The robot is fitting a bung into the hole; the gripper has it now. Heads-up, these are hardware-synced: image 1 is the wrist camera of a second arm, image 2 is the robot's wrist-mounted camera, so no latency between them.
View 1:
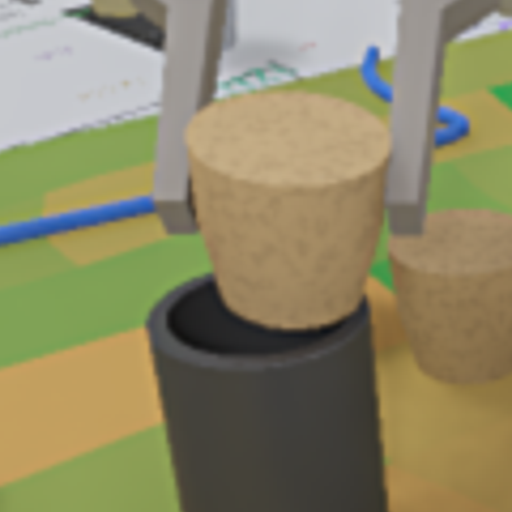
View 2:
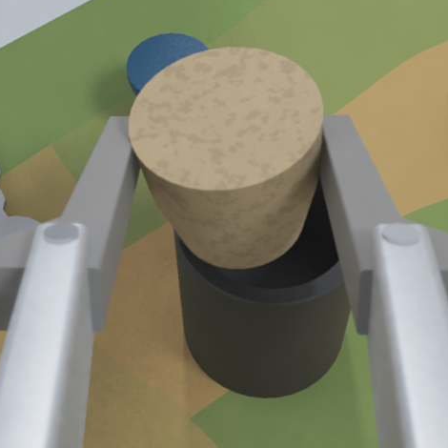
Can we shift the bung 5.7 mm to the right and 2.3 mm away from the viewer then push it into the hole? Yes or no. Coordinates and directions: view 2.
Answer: No. Swing the bung's back end 6 degrees to the right and 4 degrees toward the viewer, pivoting on its bottom. Then make that move, and push it straight in.
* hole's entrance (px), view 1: (258, 311)
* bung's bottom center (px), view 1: (292, 289)
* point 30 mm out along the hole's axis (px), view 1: (235, 144)
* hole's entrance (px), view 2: (270, 216)
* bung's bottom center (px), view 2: (240, 216)
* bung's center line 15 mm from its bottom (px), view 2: (232, 165)
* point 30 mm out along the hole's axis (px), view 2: (277, 119)
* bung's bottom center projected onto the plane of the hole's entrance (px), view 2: (240, 225)
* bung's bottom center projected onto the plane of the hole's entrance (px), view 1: (294, 306)
